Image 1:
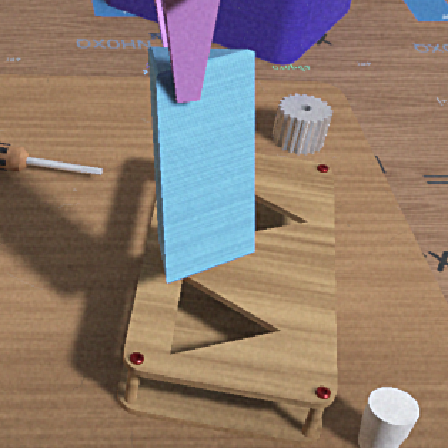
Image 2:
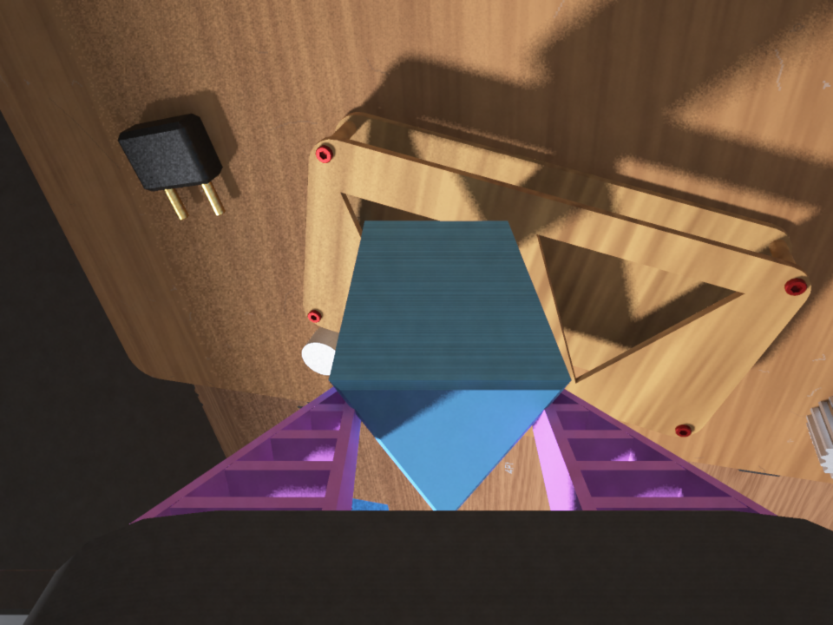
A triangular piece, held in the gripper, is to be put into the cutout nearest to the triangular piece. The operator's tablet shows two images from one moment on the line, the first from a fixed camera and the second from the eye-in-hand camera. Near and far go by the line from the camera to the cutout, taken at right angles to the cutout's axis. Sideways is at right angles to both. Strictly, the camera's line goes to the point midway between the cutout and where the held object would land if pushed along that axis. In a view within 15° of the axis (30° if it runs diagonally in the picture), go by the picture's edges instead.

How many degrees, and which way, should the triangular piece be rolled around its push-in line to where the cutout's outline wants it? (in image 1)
10.9° clockwise.
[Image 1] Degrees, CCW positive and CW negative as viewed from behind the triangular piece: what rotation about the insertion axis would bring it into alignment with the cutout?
-10.9°
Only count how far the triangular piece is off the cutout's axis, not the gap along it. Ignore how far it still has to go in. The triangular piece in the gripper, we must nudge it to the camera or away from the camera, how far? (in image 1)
To the camera, 13.4 mm.
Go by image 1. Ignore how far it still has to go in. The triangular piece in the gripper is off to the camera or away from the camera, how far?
Away from the camera, 13.4 mm.
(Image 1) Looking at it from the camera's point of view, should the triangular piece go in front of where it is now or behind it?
front
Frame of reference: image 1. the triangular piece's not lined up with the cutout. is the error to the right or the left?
to the left
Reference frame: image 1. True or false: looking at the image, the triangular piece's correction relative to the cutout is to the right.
True
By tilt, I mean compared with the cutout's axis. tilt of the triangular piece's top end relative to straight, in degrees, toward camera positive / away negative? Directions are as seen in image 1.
-12.6°
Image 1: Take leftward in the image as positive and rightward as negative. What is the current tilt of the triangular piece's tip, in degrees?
-12.2°
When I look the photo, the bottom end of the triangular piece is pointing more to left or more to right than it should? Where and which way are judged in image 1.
right
